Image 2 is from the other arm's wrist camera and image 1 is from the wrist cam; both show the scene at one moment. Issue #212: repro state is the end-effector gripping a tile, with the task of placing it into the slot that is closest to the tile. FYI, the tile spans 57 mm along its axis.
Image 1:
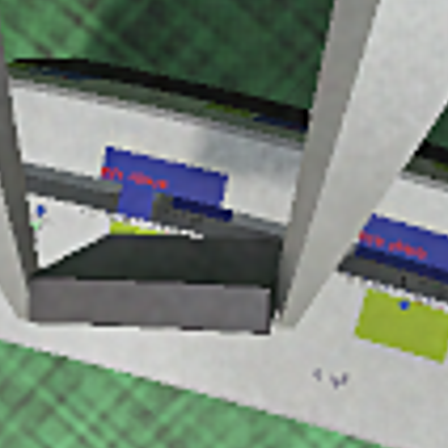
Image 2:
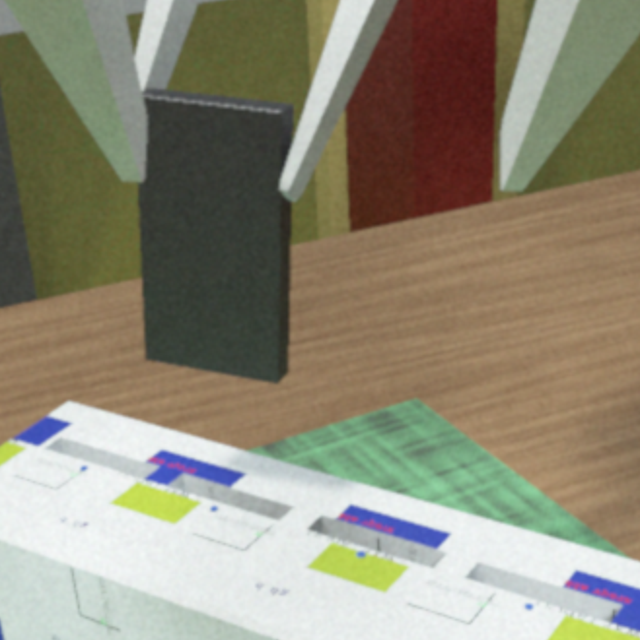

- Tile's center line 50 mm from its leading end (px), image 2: (213, 134)
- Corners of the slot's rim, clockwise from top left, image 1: (155, 191), (306, 230), (298, 260), (148, 221)
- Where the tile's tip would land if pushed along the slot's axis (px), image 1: (226, 226)
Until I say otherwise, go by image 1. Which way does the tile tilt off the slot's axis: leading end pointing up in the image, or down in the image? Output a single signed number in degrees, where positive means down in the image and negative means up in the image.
+3
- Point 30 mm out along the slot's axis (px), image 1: (201, 249)
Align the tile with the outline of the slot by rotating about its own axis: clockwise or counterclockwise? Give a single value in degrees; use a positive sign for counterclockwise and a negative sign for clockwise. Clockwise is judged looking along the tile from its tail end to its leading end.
-12
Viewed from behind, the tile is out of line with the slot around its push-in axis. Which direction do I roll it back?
Clockwise
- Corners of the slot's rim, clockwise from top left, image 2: (166, 486), (183, 473), (295, 506), (279, 521)
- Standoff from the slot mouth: 33 mm
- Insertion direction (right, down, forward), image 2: [0.07, 0.83, 0.55]
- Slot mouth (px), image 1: (227, 225)
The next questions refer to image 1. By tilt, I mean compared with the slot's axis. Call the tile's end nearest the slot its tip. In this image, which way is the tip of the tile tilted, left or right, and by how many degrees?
Left, 3 degrees
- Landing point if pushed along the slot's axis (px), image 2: (229, 496)
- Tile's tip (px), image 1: (198, 253)
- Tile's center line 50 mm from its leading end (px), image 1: (154, 296)
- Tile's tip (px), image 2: (216, 366)
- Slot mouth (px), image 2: (229, 496)
